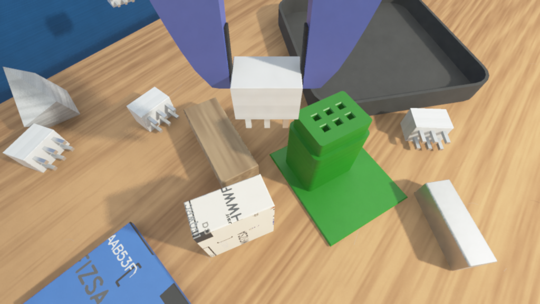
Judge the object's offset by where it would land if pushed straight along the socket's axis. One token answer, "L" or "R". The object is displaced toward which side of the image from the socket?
L
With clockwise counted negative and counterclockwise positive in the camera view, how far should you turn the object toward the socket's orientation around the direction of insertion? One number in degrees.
+29.6°
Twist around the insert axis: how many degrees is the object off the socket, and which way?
29.6°, clockwise
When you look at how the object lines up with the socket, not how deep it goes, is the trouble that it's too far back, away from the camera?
No
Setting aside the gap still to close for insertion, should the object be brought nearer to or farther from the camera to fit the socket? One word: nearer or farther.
farther
